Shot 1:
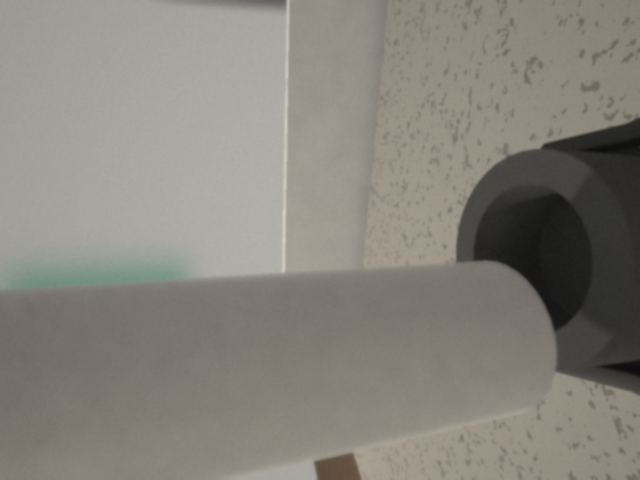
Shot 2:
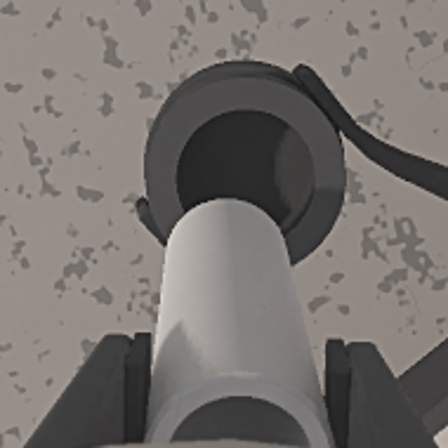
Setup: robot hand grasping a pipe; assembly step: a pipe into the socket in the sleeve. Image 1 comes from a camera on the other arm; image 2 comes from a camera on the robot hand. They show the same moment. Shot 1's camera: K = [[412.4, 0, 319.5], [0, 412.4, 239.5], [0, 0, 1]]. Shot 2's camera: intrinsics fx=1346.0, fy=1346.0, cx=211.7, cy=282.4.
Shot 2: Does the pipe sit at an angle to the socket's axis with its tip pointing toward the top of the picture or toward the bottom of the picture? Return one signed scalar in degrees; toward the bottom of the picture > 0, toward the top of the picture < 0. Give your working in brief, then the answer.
Tip at (226, 258)
50 mm back along its center line: (231, 334)
If it were straight, that would be at (226, 319)
The difference has a component of 14.3 px toward the bottom of the picture
At about 6.03 px/mm, that's 14.3 / 6.03 = 2.4 mm
Its tail end leans asin(2.4 / 50) = 3° that way, so its tip points toward the top of the picture
Final answer: -3

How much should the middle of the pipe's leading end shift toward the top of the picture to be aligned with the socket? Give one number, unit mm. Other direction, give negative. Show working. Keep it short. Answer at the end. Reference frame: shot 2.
Tip at (226, 258), socket at (245, 179)
Gap along the axis ≈ 14.5 mm
Pushed straight in, it lands at (226, 244)
Its miss has a component of 65.4 px toward the bottom of the picture
Scale that way ≈ 4.79 px/mm
Offset = 65.4 / 4.79 = 13.7 mm
Final answer: +13.7

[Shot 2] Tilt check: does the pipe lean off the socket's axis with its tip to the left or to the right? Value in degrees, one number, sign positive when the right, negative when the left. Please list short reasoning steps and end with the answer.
Tip at (226, 258)
50 mm back along its center line: (231, 334)
If it were straight, that would be at (226, 319)
The difference has a component of 4.3 px to the right
At about 6.22 px/mm, that's 4.3 / 6.22 = 0.7 mm
Its tail end leans asin(0.7 / 50) = 1° that way, so its tip points to the left
Final answer: -1
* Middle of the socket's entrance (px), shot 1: (522, 258)
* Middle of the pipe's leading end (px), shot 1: (491, 334)
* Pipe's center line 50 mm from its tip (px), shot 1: (160, 380)
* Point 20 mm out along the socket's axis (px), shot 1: (432, 261)
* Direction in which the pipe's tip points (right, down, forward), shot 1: [0.94, -0.03, 0.35]
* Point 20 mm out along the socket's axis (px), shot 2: (247, 194)
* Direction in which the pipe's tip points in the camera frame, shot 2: [-0.01, -0.26, 0.97]
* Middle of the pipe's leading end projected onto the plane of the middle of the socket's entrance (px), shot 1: (560, 328)

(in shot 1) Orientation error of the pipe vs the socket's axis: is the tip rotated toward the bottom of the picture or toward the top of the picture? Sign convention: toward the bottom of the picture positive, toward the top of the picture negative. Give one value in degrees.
-1

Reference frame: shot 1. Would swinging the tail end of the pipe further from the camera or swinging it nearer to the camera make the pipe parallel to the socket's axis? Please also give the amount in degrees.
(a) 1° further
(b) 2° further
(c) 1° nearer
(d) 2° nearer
b

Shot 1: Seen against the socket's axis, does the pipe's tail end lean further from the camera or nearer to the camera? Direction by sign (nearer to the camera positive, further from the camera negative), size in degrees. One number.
+2
